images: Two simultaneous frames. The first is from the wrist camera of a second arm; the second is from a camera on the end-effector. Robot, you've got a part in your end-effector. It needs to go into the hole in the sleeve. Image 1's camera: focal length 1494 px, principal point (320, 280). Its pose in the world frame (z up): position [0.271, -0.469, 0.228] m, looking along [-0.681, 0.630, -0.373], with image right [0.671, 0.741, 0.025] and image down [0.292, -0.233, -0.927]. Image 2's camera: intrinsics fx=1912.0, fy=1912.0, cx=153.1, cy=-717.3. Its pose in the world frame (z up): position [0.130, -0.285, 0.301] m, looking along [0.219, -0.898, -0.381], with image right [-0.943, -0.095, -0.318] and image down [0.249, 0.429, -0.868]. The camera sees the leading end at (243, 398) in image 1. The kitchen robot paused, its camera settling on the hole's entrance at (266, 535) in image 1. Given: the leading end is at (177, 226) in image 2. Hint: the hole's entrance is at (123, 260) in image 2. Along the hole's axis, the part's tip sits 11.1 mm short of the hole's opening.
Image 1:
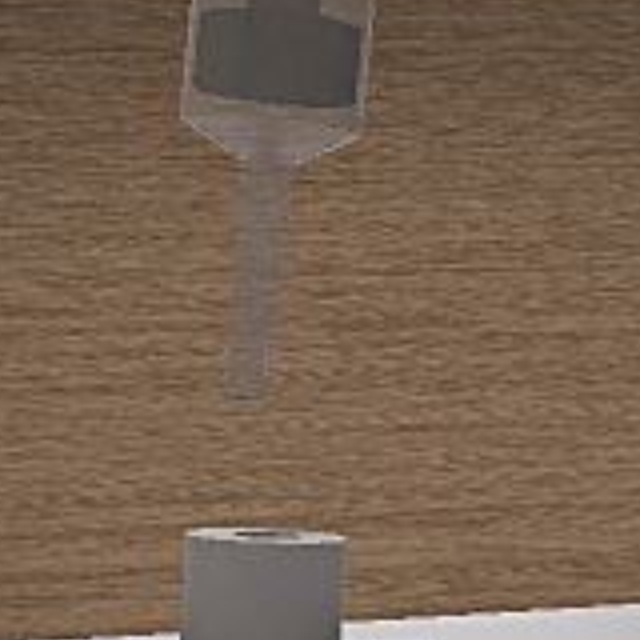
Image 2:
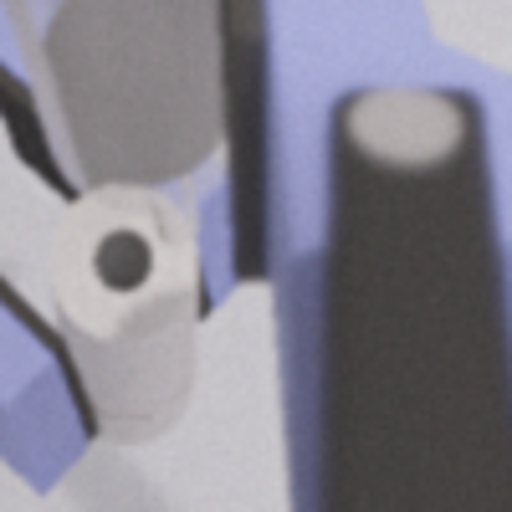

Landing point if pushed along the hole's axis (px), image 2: (178, 273)
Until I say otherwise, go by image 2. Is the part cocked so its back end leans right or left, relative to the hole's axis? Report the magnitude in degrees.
5° left
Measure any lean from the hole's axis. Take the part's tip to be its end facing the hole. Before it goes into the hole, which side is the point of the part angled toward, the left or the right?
It's angled toward the right.
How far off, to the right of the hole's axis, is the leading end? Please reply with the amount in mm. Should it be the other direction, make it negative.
+4.8
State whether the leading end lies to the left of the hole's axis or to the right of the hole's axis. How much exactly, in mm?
4.8 mm right
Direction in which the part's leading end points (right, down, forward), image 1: [-0.10, 0.99, -0.01]
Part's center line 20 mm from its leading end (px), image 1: (266, 165)
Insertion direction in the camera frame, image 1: [-0.04, 1.00, -0.08]
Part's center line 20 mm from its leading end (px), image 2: (152, 125)
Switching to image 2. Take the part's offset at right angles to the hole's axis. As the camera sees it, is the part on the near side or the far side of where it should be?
the near side
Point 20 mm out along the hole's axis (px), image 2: (117, 170)
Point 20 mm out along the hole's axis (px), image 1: (277, 292)
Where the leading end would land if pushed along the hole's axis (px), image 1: (237, 529)
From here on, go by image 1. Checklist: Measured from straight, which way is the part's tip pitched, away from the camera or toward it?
The tip is pitched 4° away from the camera.
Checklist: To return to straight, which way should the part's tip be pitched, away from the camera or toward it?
The tip should be pitched 4° toward the camera.
